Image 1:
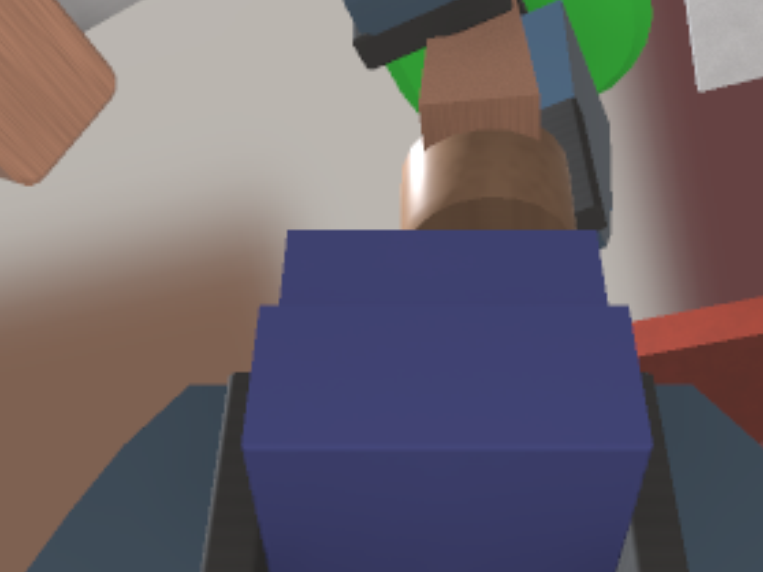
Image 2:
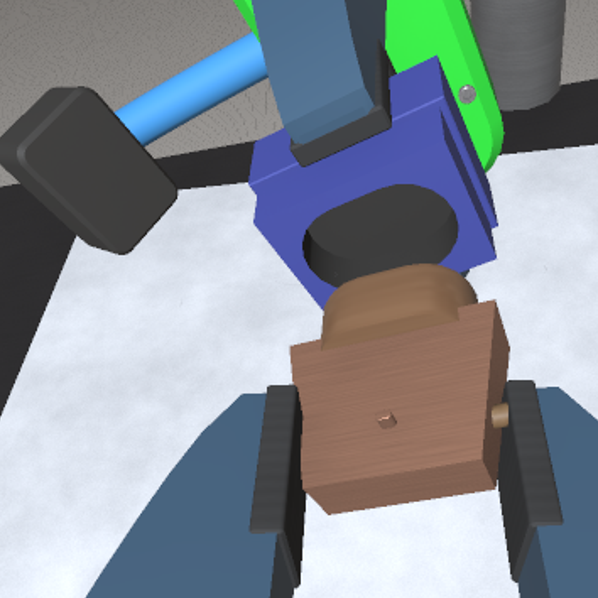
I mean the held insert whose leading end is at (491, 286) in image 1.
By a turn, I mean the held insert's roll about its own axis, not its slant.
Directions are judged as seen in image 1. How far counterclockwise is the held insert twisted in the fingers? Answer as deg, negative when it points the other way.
-19
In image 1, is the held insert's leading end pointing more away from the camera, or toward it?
toward
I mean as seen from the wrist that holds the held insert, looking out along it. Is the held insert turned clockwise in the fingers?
no
